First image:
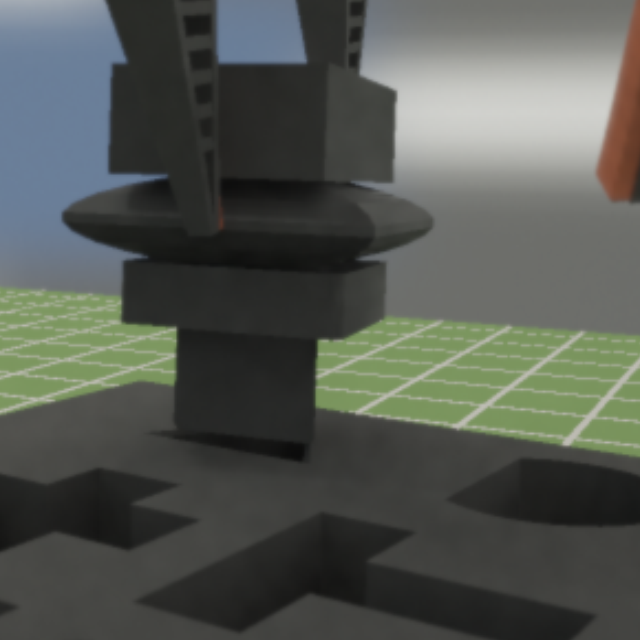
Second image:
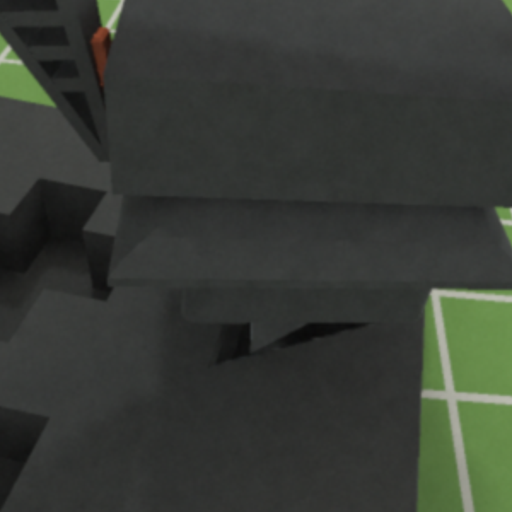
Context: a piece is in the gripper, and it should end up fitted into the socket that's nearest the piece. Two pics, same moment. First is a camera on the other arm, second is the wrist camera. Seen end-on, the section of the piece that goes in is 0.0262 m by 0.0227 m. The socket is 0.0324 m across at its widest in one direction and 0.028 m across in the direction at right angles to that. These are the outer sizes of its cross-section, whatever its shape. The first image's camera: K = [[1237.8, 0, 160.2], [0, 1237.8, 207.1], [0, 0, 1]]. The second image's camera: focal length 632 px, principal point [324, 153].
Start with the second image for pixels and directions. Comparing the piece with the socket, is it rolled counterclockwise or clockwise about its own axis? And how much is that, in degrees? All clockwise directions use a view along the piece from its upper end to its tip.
counterclockwise, 16 deg
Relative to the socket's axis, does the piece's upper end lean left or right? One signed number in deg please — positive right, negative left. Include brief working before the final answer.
Tip at [284, 299]
50 mm back along its center line: [321, 100]
If it were straight, that would be at [310, 97]
The difference has a component of 11.7 px right
At about 6.41 px/mm, that's 11.7 / 6.41 = 1.8 mm
Its upper end leans asin(1.8 / 50) = 2° that way, so its tip points left
Answer: 2
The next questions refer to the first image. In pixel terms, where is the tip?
[254, 428]
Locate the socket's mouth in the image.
[253, 436]
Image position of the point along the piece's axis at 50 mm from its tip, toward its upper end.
[264, 157]
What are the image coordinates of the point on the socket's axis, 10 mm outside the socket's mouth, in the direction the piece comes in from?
[253, 382]
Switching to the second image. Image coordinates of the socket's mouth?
[282, 302]
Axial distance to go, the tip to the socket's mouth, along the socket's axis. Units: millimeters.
1.4 mm
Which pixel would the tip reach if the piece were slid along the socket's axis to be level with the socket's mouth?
[284, 303]
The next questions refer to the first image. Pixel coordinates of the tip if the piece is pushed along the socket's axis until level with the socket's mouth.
[254, 436]
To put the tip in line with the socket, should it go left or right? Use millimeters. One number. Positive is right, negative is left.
-0.2
